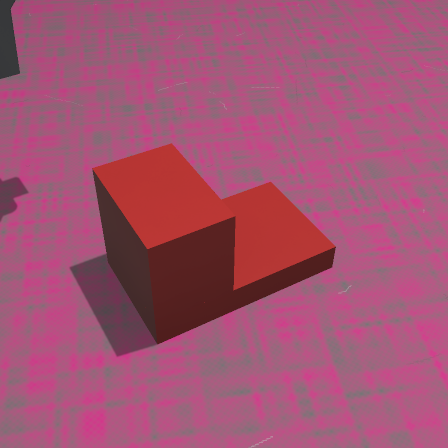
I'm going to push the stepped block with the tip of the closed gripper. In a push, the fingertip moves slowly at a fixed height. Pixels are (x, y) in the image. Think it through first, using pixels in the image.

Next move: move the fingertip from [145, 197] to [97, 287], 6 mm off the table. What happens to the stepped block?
Center of mass: [190, 241]
Looking along the push, its line passes 35 mm right of the center of mass.
Pushing on the right turns it counterclockwise.
Answer: It slides, and turns counterclockwise by about 40° (seen from above).
